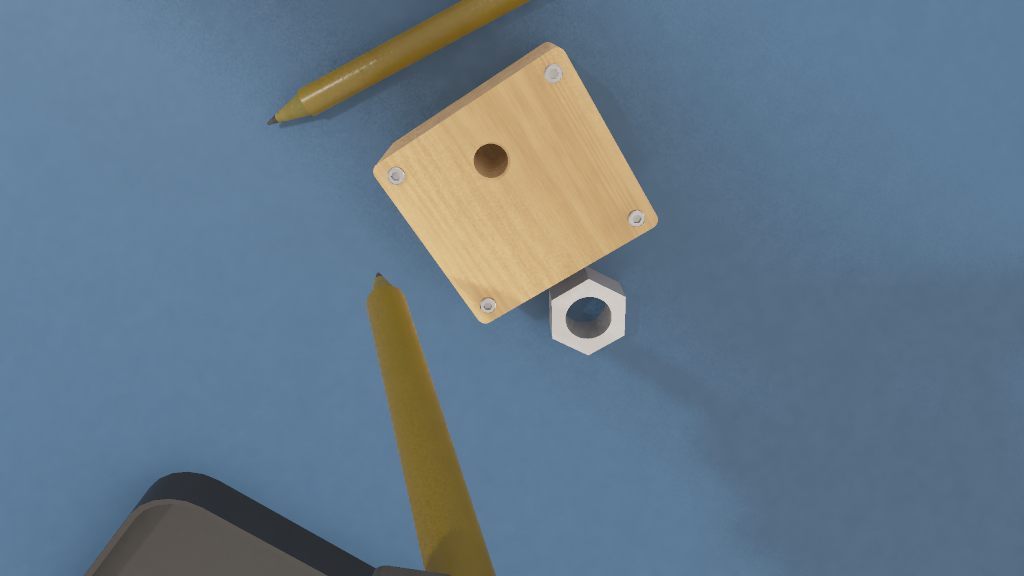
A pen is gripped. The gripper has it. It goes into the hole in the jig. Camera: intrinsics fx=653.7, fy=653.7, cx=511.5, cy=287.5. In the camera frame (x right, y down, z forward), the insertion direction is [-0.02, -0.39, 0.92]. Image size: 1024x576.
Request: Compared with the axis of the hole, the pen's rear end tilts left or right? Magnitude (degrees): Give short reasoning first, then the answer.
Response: Leading end at [378, 274]
50 mm back along its center line: [411, 394]
If it were straight, that would be at [332, 374]
The difference has a component of 80.8 px right
At about 5.44 px/mm, that's 80.8 / 5.44 = 14.9 mm
Its rear end leans asin(14.9 / 50) = 17° that way, so its leading end points left
Answer: 17° right
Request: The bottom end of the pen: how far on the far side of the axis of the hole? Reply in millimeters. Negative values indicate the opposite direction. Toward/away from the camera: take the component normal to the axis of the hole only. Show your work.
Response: Leading end at [378, 274], hole at [490, 161]
Gap along the axis ≈ 30.3 mm
Pushed straight in, it lands at [395, 236]
Its miss has a component of 99.7 px farther from the camera
Scale that way ≈ 3.34 px/mm
Offset = 99.7 / 3.34 = 29.9 mm
Answer: 29.9
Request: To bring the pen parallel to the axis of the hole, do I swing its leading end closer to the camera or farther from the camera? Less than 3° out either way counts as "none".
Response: none
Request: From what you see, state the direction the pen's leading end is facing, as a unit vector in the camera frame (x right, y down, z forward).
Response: [-0.29, -0.48, 0.83]
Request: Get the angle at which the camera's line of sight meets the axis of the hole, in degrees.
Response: 12
